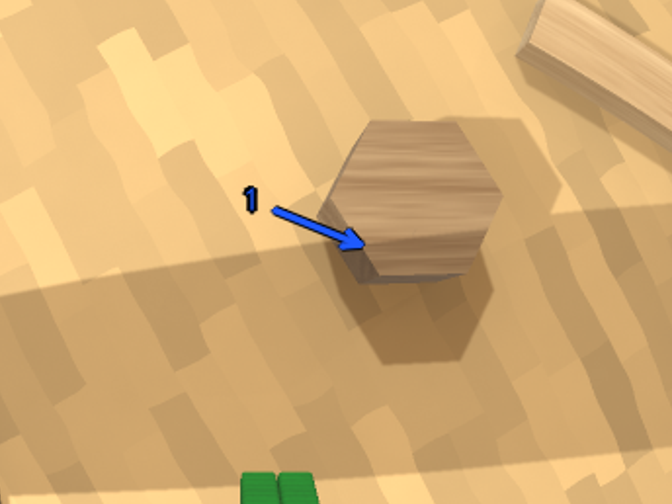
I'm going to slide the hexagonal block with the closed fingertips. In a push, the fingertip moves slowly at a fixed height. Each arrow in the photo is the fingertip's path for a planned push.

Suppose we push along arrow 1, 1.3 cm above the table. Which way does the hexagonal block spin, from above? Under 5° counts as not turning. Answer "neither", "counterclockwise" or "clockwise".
counterclockwise

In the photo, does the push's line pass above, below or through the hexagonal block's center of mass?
Below it

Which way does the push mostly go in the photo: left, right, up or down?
right

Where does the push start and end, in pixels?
From (275, 210) to (359, 244)
